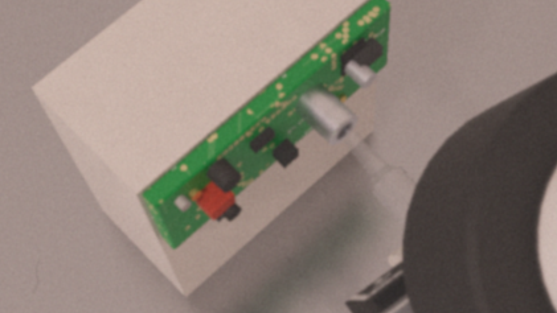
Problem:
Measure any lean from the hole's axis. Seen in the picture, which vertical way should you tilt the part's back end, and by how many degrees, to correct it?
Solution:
Up, 6°
